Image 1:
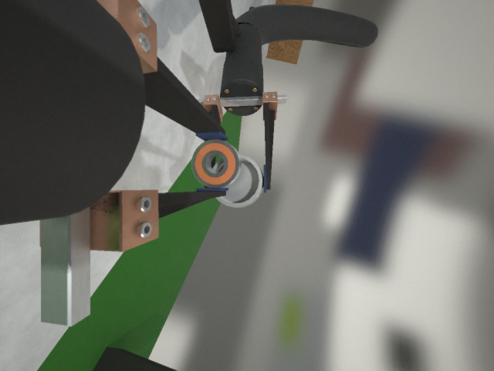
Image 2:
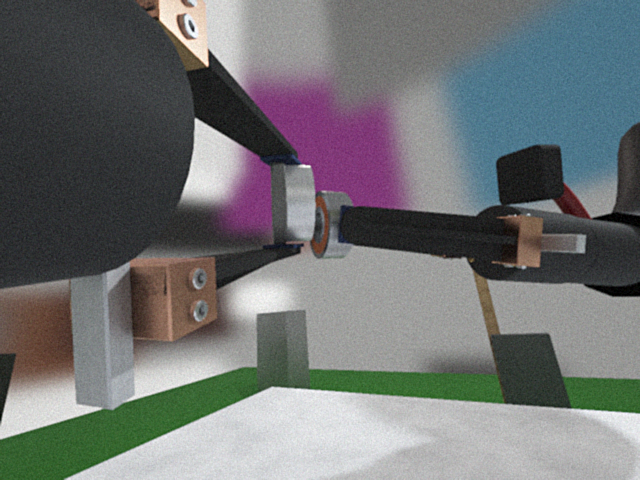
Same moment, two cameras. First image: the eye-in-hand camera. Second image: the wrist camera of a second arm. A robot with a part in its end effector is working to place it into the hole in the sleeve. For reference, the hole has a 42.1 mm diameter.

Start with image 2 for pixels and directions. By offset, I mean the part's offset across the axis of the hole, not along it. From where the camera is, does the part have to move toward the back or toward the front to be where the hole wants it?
back
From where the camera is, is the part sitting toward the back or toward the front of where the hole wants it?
front
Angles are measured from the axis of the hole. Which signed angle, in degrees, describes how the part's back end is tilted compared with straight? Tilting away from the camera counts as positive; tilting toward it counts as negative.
+8°
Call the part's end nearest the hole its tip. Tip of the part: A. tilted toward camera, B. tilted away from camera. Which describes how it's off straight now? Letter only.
A
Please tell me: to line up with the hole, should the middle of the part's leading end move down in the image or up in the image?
up
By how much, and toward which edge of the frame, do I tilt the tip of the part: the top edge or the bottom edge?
3° toward the bottom edge
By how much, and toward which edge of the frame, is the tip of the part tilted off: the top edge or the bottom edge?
3° toward the top edge
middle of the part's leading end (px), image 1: (219, 164)
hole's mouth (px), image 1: (235, 180)
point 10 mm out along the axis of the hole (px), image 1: (234, 179)
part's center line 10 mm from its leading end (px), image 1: (216, 164)
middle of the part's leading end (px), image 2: (318, 225)
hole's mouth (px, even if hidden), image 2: (308, 204)
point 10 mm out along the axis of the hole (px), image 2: (323, 204)
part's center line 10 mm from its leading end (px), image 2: (333, 225)
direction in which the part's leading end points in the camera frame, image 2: [-0.94, 0.00, -0.33]
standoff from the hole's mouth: 3 mm
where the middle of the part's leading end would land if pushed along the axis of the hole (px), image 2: (313, 225)
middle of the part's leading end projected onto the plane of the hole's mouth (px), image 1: (220, 165)
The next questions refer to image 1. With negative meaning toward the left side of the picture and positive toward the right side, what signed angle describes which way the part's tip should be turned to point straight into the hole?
-2°
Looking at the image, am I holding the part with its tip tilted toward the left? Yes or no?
No
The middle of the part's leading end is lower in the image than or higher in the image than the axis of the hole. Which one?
higher
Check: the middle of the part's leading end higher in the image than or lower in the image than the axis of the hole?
higher
